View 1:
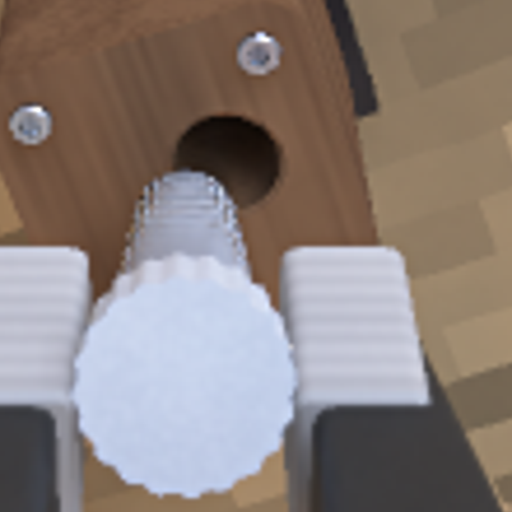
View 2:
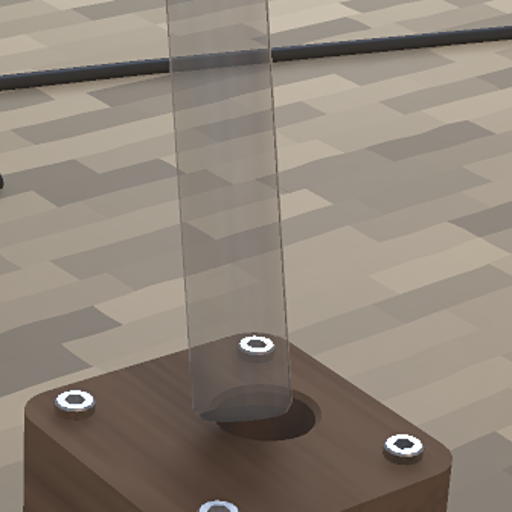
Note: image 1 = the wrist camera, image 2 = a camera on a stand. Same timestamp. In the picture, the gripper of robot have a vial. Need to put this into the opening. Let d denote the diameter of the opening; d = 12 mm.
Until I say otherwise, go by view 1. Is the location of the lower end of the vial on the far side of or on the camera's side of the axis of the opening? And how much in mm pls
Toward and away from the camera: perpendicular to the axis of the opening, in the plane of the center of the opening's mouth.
far side, 5 mm
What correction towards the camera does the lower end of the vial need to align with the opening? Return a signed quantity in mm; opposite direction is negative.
5
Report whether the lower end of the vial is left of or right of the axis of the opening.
left
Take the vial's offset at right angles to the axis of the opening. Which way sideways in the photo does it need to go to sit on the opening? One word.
right
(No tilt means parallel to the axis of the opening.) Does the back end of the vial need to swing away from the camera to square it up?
Yes
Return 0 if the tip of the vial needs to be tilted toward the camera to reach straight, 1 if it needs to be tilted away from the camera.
0
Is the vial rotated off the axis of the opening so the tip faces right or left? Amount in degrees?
left, 0.4°
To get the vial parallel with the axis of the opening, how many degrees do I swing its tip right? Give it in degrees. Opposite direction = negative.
0.4
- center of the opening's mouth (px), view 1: (226, 166)
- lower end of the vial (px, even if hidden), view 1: (185, 221)
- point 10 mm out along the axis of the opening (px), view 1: (227, 208)
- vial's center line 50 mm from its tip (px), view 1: (185, 289)
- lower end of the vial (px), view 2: (243, 413)
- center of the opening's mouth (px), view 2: (265, 412)
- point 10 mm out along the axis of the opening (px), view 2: (270, 336)
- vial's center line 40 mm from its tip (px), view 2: (220, 62)
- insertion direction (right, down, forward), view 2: [-0.10, 0.90, 0.43]
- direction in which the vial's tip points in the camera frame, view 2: [0.05, 0.99, 0.11]
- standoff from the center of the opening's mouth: 3 mm
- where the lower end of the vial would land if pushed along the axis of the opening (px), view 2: (241, 438)
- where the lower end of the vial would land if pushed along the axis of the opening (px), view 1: (185, 207)
